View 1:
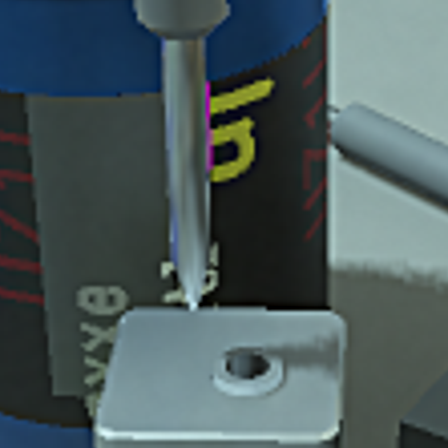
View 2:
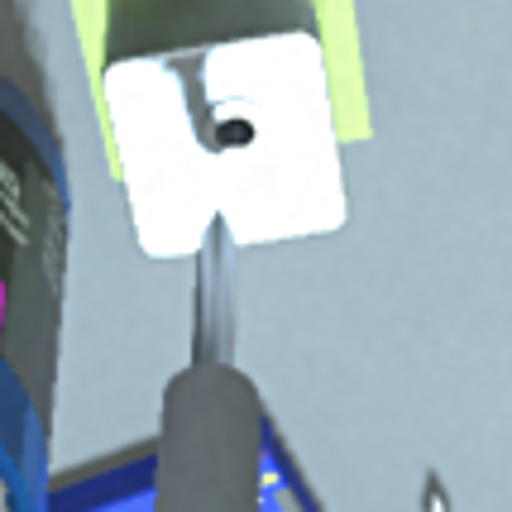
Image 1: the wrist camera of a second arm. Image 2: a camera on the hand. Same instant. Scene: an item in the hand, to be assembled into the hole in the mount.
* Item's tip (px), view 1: (193, 308)
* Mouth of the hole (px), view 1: (247, 366)
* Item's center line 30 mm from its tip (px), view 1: (184, 69)
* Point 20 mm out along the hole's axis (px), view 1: (243, 217)
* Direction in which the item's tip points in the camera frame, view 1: [-0.03, 0.89, 0.45]
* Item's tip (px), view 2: (219, 207)
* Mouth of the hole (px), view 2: (236, 132)
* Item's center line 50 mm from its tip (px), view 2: (207, 495)
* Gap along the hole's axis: 5.6 mm
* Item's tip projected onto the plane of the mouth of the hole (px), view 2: (217, 183)
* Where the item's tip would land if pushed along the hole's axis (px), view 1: (195, 349)

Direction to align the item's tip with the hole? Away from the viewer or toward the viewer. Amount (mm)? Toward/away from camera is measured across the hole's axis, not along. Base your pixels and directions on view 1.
Toward, 4.1 mm

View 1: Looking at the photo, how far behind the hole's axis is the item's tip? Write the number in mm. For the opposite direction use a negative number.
4.1

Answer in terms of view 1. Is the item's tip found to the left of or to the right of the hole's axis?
Left

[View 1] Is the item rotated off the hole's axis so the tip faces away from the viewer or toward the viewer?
Toward

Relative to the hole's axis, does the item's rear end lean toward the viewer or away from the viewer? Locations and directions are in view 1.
Away
